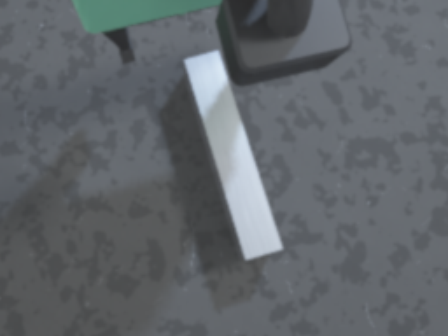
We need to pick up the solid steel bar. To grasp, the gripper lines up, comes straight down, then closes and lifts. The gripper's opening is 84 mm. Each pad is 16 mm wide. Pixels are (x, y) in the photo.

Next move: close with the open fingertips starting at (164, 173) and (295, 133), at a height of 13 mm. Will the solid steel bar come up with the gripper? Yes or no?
Yes
